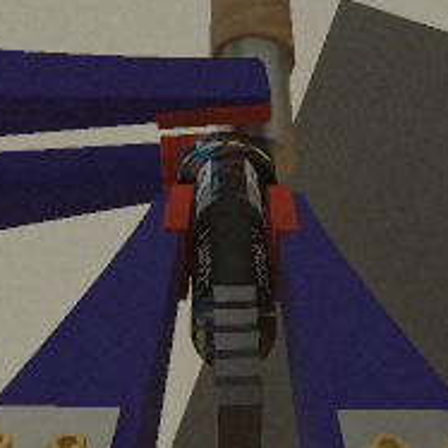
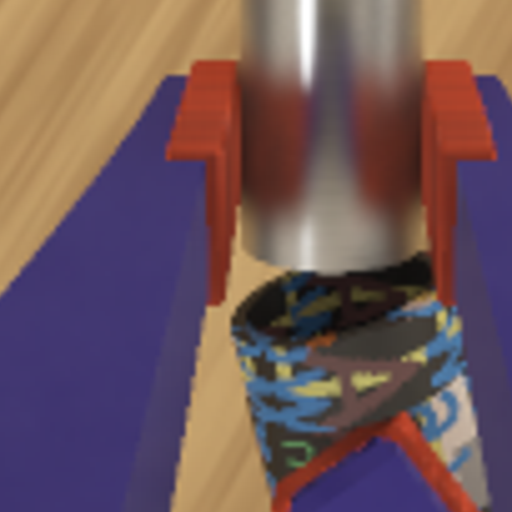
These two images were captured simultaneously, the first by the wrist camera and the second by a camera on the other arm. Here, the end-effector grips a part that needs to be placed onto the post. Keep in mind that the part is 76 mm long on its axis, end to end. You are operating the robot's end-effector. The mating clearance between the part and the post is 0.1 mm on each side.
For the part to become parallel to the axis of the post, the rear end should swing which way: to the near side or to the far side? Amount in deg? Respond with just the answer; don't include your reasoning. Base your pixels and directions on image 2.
Near side, 1.5 degrees
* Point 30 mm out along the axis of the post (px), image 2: (330, 483)
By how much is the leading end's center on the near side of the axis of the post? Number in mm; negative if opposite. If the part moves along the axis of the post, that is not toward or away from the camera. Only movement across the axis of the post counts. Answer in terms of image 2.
7.9
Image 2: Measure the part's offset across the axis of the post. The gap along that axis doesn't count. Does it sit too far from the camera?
No.
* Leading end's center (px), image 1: (226, 170)
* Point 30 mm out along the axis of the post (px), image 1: (259, 262)
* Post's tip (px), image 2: (331, 241)
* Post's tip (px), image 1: (256, 162)
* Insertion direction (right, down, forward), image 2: [0.00, -0.99, -0.11]
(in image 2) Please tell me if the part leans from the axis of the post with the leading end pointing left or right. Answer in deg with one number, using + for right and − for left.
-13.8
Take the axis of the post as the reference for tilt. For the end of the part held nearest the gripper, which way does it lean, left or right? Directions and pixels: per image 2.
right
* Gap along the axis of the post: 3.4 mm
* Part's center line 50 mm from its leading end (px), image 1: (233, 324)
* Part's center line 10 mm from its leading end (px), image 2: (359, 375)
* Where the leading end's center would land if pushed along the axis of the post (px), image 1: (226, 160)
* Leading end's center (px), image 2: (338, 293)
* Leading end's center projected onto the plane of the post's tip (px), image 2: (338, 264)
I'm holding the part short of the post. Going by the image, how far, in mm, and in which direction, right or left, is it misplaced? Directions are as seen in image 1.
7.9 mm, left
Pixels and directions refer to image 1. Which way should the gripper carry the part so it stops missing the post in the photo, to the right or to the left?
It should carry it to the right.
